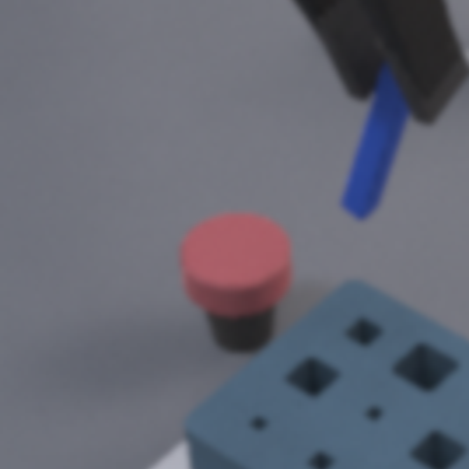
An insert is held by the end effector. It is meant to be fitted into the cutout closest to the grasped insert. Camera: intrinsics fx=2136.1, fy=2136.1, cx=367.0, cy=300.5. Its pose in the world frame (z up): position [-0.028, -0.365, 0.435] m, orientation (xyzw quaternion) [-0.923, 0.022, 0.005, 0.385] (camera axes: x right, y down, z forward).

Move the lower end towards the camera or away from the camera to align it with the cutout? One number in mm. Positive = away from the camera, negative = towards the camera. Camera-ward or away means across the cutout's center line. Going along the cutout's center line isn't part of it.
0.0

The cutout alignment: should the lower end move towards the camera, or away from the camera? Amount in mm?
0.0 mm

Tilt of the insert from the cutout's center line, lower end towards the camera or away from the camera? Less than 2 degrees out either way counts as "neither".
away

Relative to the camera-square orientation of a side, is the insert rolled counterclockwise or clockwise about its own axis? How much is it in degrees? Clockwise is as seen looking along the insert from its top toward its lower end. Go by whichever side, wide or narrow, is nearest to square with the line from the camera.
Unclear from this view: somewhere between 43 degrees clockwise and 2 degrees clockwise. I'd look again from closer, or from another side.

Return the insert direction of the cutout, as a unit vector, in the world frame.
[0.00, 0.00, -1.00]

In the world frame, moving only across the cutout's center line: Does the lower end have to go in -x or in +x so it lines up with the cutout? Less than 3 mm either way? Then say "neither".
neither

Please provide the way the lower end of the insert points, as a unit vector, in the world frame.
[-0.21, 0.19, -0.96]

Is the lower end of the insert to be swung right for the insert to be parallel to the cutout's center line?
yes

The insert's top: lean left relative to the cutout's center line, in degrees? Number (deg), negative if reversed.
-12

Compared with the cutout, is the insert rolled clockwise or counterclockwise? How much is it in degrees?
Unclear from this view: somewhere between 24 degrees clockwise and 17 degrees counterclockwise. I'd look again from closer, or from another side.

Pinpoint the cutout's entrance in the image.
(363, 331)

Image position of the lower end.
(359, 205)

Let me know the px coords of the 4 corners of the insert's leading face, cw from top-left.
(338, 204), (357, 188), (379, 206), (361, 222)

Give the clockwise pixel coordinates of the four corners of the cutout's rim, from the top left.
(342, 333), (361, 316), (385, 329), (365, 347)

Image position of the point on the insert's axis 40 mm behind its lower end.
(392, 101)

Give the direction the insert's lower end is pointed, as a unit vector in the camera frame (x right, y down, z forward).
[-0.20, 0.56, 0.80]

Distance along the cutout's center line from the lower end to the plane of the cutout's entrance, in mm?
43.9 mm

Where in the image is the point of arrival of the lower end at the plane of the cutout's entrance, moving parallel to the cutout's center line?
(364, 331)
